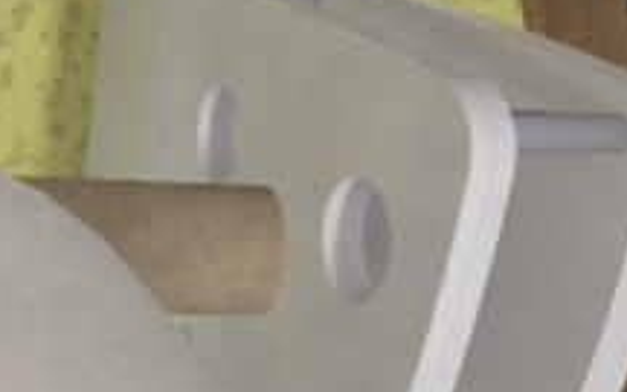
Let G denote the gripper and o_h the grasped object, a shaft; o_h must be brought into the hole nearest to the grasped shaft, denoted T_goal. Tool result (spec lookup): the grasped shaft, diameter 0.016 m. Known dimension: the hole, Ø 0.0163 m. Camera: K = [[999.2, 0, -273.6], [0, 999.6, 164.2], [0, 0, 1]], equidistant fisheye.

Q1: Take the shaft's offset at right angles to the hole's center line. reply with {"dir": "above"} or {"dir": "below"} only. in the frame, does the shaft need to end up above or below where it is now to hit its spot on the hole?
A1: {"dir": "above"}

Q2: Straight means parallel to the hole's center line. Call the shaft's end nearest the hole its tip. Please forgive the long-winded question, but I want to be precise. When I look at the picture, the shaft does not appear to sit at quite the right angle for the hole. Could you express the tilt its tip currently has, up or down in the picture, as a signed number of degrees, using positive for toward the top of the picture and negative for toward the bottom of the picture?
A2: -3.2°

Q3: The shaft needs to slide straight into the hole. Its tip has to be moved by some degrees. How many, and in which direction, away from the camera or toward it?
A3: 9.7 degrees, away from the camera.

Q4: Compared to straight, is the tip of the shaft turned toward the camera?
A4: Yes
